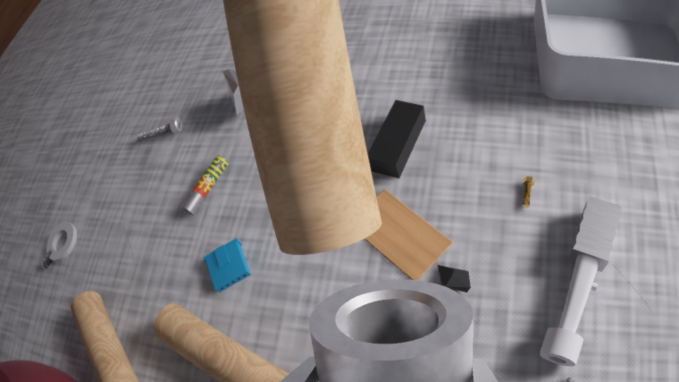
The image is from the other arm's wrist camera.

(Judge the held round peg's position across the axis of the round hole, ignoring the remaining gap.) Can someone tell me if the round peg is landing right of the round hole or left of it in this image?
It's landing left of it.
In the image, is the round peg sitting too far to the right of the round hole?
No
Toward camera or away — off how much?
3 mm toward the camera.
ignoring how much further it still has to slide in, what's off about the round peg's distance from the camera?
it's too close
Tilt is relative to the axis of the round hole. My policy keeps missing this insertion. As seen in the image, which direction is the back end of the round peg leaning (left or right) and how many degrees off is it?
Left, 9 degrees
